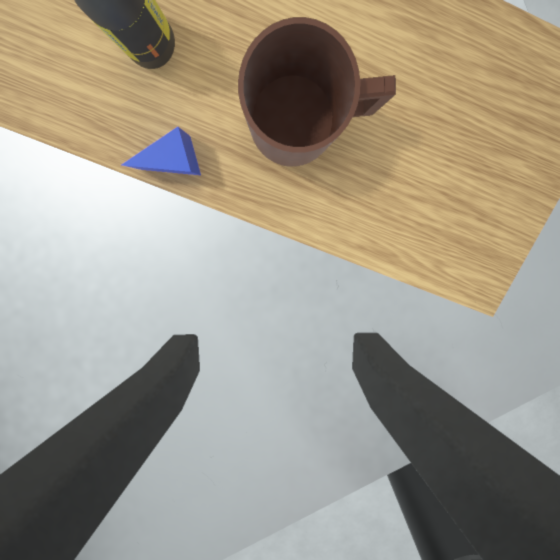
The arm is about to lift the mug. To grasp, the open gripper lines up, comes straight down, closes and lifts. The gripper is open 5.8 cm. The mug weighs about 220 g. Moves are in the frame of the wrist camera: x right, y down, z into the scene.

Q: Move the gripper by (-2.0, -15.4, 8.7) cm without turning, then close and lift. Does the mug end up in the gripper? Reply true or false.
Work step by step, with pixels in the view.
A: Open fingertips: (201, 83) and (291, 83)
Their height above the table: 8.7 cm
Way in: clear.
The fingers overlap it by 0.3 cm from their tips.
Width at the pads: 0.4 cm
Once gripped, the pads press on it head-on.
Weight: about 220 g
Center of mass: (302, 108), 4.3 cm horizontally from the middle of where it's gripped
The pads can hold that.
Answer: true

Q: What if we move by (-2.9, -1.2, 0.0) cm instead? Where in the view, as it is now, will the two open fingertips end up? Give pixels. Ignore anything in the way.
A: (121, 322) and (275, 321)

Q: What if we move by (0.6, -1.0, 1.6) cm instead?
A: (221, 321) and (357, 319)

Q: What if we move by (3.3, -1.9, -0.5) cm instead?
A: (288, 305) and (447, 304)

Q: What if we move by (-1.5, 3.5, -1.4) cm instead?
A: (142, 466) and (316, 464)

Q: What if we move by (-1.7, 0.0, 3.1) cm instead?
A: (179, 339) and (302, 337)

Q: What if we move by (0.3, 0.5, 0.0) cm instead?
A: (206, 367) and (359, 365)

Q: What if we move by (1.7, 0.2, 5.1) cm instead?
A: (255, 335) and (363, 334)

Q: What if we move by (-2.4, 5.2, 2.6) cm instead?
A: (160, 454) and (287, 452)
